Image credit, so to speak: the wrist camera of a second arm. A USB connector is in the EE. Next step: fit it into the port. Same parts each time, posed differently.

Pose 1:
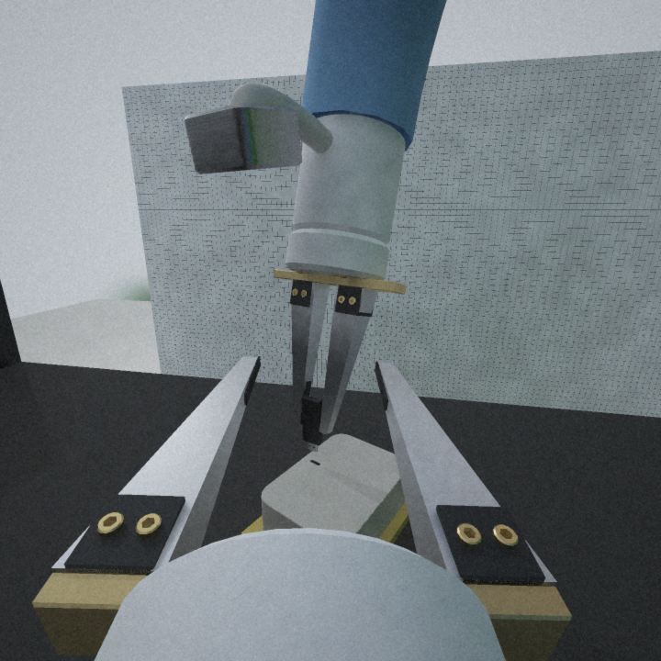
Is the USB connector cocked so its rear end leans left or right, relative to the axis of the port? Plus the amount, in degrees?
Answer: Left, 1°
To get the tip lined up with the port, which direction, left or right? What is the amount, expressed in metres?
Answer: Right, 0.0016 m
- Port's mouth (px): (315, 462)
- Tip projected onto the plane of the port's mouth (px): (312, 461)
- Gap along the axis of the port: 0.0096 m

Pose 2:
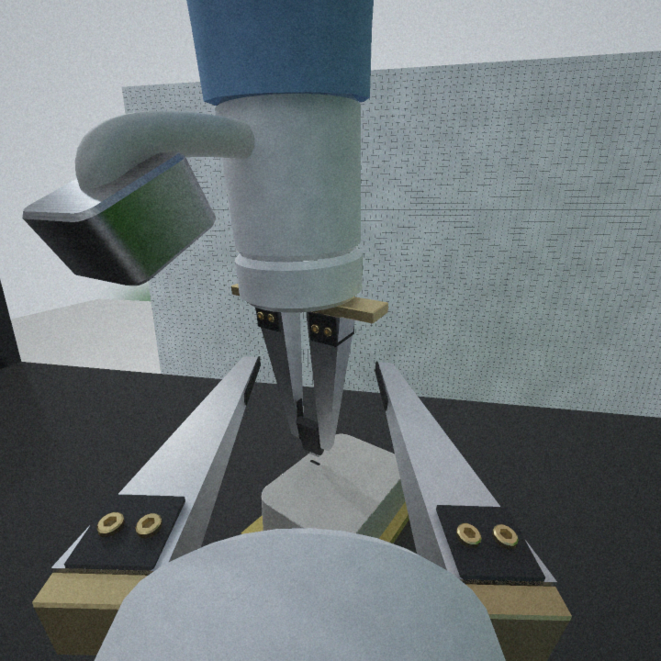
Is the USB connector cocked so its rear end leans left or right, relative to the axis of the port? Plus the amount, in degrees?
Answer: Left, 8°
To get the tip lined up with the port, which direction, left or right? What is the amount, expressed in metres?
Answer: 0.0000 m
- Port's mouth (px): (315, 462)
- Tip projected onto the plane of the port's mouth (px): (315, 461)
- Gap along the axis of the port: 0.0056 m

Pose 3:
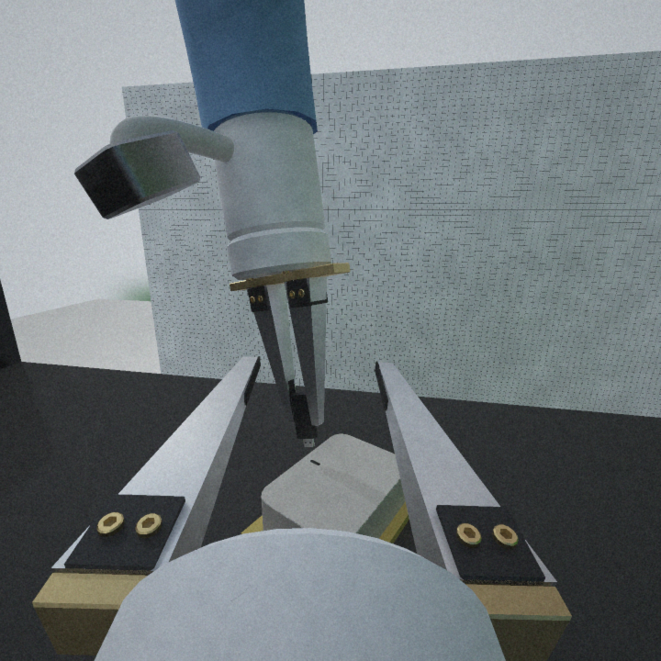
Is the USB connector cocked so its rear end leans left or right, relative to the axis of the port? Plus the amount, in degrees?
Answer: Left, 8°
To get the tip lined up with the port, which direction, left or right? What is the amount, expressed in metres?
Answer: Right, 0.0043 m
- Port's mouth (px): (315, 462)
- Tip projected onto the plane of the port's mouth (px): (309, 458)
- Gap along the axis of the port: 0.0106 m

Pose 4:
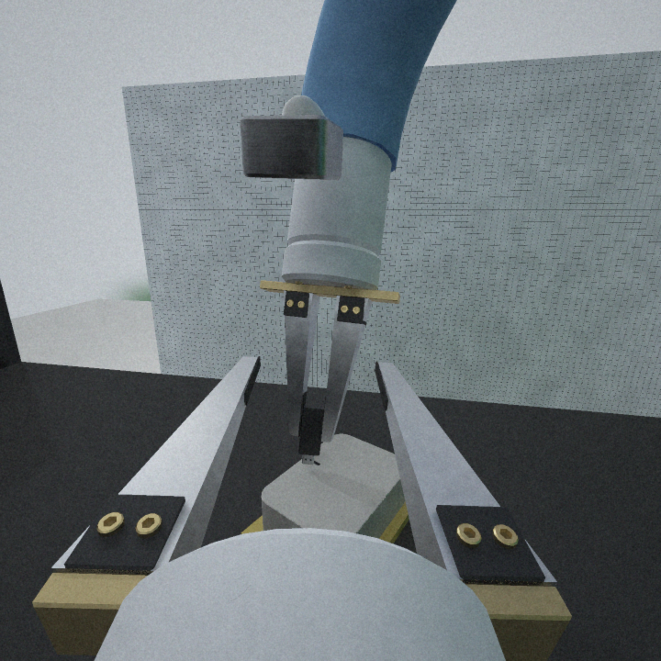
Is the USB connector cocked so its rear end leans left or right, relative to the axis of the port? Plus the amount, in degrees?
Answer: Right, 7°
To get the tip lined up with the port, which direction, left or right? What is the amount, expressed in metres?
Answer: Right, 0.0053 m
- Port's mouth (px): (315, 462)
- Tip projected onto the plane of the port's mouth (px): (307, 468)
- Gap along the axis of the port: 0.0038 m

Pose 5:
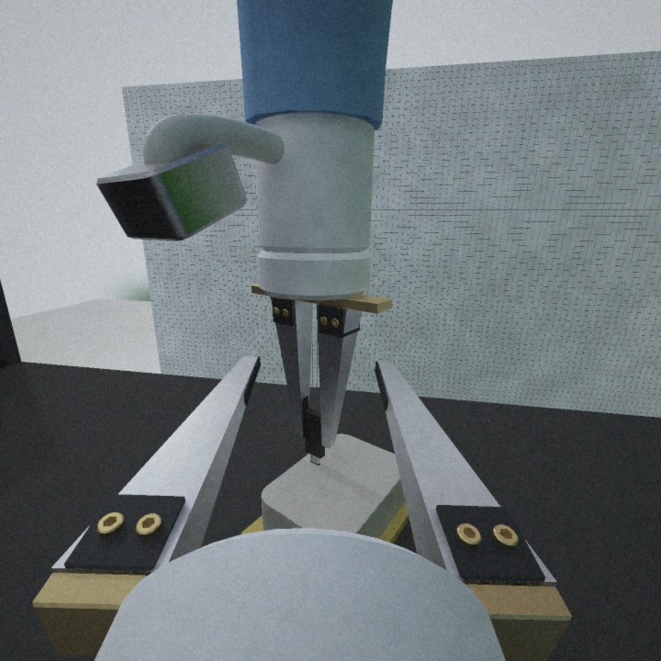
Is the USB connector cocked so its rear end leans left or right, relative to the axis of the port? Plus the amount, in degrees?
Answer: 0°
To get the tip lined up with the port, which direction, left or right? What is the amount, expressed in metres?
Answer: 0.0000 m
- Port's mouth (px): (315, 462)
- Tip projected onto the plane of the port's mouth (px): (315, 462)
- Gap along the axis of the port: 0.0006 m

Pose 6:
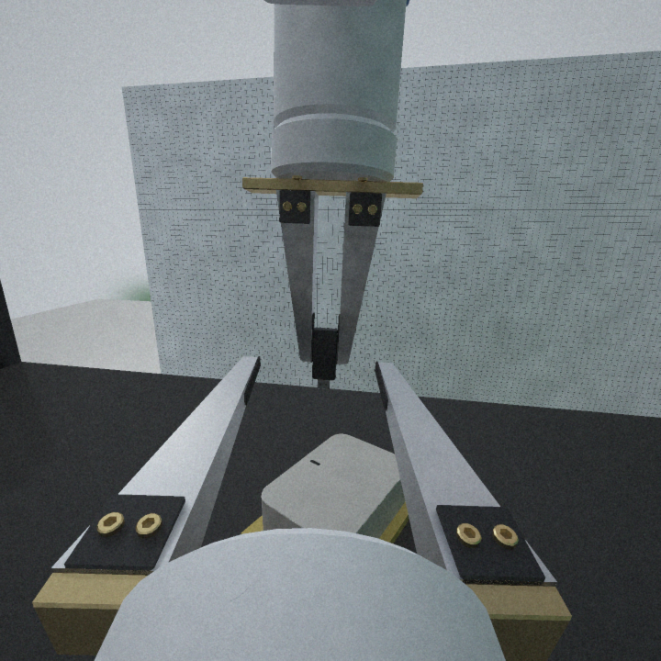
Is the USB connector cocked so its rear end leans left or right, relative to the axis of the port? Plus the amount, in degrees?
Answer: Right, 2°
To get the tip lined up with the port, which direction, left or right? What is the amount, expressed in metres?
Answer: Left, 0.0054 m
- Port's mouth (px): (315, 462)
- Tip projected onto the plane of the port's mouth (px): (322, 470)
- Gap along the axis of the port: 0.0620 m

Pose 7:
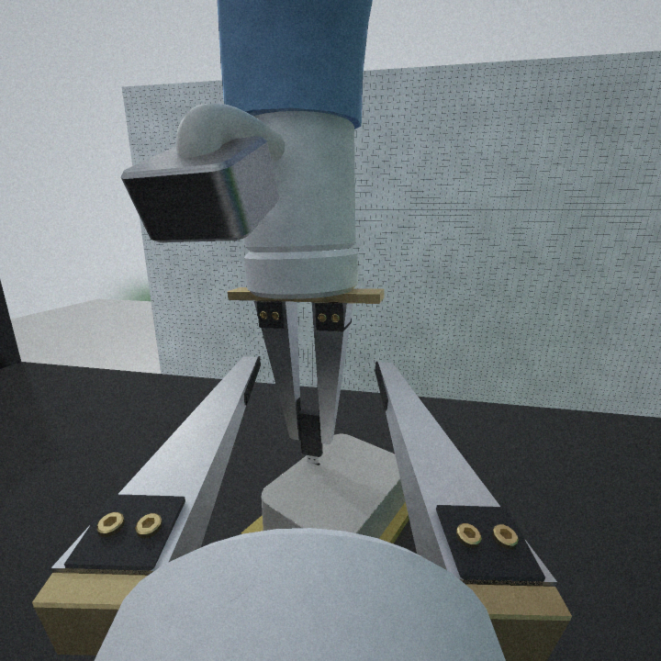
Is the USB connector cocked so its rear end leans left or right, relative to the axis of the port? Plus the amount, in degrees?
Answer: Left, 2°
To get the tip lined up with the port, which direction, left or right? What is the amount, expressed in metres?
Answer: Right, 0.0017 m
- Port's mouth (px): (315, 462)
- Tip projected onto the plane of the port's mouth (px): (312, 463)
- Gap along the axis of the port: 0.0011 m

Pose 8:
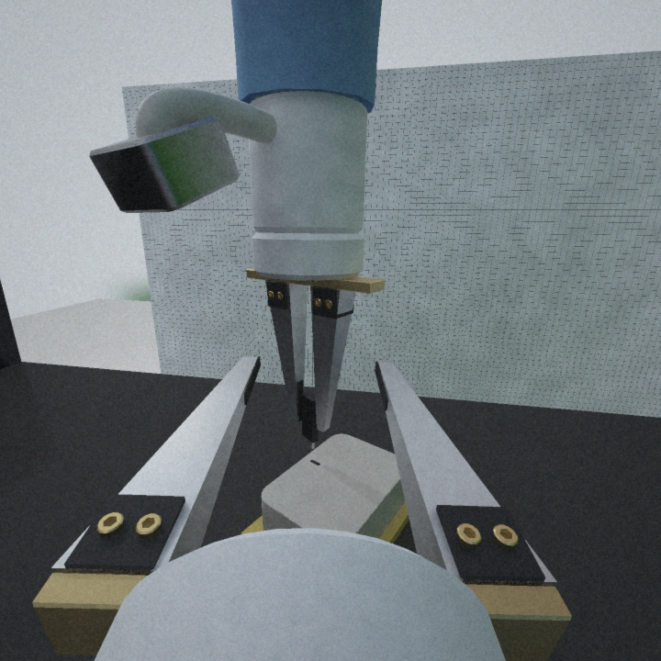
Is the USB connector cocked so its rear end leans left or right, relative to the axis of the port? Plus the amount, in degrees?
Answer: 0°
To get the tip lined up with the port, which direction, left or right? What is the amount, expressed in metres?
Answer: Right, 0.0034 m
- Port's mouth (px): (315, 462)
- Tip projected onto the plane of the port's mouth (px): (310, 458)
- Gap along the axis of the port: 0.0104 m
